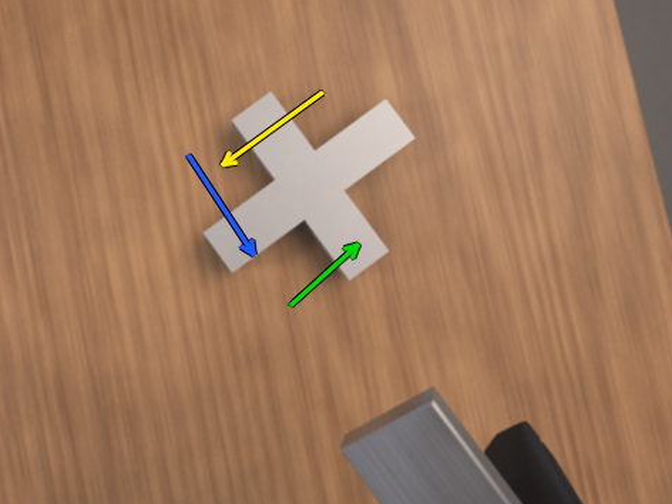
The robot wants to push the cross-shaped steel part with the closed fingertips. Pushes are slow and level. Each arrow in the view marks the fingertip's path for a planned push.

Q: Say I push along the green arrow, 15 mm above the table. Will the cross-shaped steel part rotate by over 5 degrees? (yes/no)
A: yes
